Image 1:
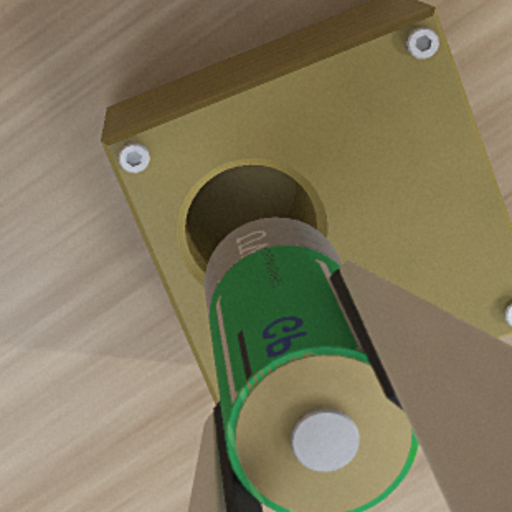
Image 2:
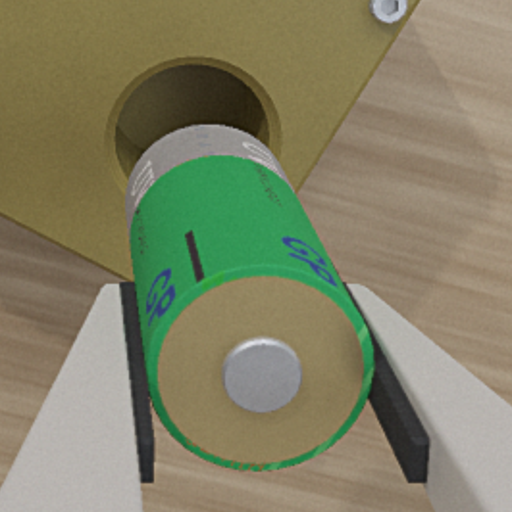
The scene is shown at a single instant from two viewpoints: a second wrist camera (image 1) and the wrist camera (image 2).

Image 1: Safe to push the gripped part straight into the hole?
Yes. It's lined up and straight, so guide it straight in.
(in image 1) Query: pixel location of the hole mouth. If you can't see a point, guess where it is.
(252, 231)
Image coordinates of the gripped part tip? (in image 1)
(273, 283)
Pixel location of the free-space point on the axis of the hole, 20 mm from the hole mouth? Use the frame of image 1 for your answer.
(263, 267)
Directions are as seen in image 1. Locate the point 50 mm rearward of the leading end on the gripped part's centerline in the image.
(323, 436)
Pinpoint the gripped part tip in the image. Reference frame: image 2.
(206, 201)
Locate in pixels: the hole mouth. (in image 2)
(193, 142)
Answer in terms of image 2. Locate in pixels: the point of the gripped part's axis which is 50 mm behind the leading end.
(260, 371)
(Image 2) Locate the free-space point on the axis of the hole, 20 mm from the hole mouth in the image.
(206, 181)
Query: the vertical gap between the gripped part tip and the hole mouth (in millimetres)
29.1 mm
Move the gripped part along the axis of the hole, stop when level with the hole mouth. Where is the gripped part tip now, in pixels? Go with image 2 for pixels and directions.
(187, 140)
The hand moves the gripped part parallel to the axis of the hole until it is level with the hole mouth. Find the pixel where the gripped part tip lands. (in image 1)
(255, 228)
